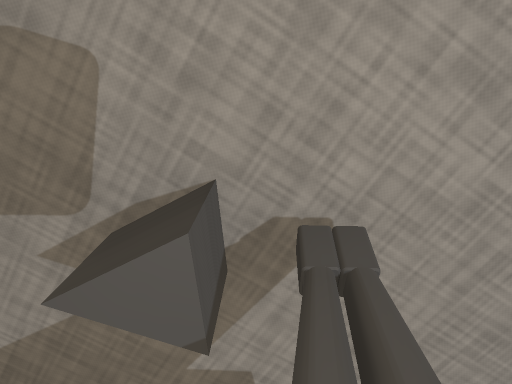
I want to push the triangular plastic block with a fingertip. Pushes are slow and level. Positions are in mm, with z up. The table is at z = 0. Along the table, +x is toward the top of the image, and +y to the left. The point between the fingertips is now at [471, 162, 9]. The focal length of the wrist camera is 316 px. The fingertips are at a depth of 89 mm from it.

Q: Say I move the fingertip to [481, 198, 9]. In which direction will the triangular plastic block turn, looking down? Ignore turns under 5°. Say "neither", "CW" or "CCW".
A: CCW

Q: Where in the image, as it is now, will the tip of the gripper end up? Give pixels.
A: [200, 202]

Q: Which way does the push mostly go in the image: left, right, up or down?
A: left

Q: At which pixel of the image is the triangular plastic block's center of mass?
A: [168, 258]

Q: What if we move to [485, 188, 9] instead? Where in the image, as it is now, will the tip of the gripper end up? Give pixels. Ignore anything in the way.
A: [237, 192]

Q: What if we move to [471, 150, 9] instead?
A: [373, 240]
